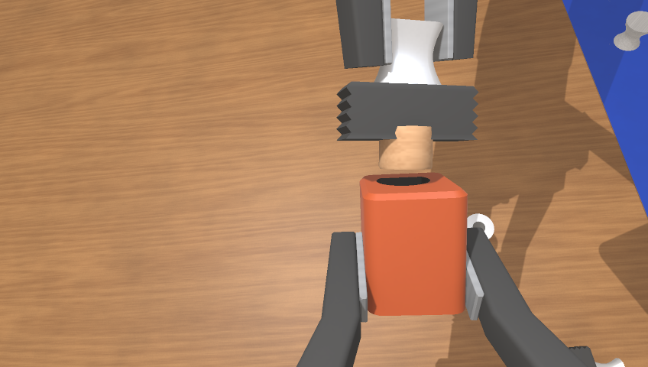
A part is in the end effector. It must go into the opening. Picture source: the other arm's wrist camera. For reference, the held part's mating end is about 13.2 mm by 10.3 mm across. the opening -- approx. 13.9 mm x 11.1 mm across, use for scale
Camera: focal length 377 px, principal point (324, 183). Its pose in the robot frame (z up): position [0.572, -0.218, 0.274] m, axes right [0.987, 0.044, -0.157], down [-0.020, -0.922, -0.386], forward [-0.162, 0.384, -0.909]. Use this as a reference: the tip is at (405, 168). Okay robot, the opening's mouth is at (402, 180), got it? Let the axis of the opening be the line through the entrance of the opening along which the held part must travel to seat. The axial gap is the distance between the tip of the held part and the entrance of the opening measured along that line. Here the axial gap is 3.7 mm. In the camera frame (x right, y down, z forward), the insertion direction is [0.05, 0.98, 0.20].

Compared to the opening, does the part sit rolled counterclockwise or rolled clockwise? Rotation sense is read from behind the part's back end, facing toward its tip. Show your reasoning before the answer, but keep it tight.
Across its tip, its midline runs from (381, 169) to (428, 168)
Matched to the opening, that would run from (380, 168) to (430, 168)
So it's rolled about 14° counterclockwise
Final answer: Counterclockwise
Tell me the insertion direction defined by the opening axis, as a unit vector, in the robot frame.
[0.00, -0.83, -0.56]
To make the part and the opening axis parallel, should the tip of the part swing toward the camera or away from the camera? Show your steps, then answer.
Tip at (405, 168)
30 mm back along its center line: (407, 46)
If it were straight, that would be at (403, 43)
The difference has a component of 2.5 px away from the camera
At about 0.62 px/mm, that's 2.5 / 0.62 = 4.0 mm
Its back end leans asin(4.0 / 30) = 8° that way, so its tip points toward the camera
Final answer: Away
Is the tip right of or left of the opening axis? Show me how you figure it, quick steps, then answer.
Tip at (405, 168), opening at (402, 180)
Gap along the axis ≈ 3.7 mm
Pushed straight in, it lands at (405, 183)
Its miss has a component of 2.4 px right
Scale that way ≈ 3.96 px/mm
Offset = 2.4 / 3.96 = 0.6 mm
Final answer: Right
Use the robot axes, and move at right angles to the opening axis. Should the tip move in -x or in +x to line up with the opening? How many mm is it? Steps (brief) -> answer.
Move right ≈ -0.6 mm, along [1.00, -0.03, 0.04]
Move away from the camera ≈ 4.1 mm, along [0.05, 0.56, -0.82]
x: -0.6 × 1.0 + 4.1 × 0.05 = -0.4 mm
Final answer: 0.4 mm -x
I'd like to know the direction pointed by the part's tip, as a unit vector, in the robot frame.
[-0.03, -0.89, -0.45]
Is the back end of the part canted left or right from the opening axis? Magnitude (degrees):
1° right
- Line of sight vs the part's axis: 88°
